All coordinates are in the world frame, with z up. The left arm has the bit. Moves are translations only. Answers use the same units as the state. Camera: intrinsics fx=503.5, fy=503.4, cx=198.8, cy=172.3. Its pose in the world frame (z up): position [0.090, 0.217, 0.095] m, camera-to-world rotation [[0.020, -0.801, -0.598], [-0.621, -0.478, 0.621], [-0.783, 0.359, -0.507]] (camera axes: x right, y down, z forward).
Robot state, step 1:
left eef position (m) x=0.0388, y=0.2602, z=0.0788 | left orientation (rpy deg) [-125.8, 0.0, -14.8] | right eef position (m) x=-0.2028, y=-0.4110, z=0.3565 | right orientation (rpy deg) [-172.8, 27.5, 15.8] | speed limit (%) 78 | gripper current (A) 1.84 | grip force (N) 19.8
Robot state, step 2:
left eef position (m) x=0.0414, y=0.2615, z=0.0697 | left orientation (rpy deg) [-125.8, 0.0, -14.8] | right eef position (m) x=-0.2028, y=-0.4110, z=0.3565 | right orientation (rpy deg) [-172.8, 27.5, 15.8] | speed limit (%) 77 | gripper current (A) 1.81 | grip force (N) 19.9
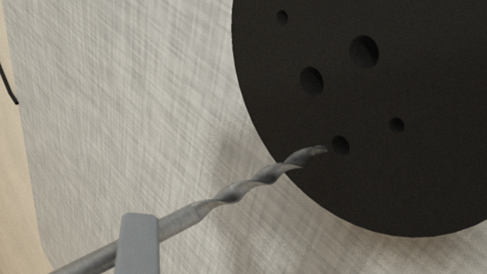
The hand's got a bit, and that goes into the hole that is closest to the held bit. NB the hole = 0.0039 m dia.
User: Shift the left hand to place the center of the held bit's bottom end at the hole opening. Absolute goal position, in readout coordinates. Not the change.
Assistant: x=0.0417, y=0.2599, z=0.0664
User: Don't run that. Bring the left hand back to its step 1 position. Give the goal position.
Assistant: x=0.0388, y=0.2602, z=0.0788
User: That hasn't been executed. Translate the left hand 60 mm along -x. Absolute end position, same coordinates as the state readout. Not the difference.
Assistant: x=-0.0186, y=0.2615, z=0.0697
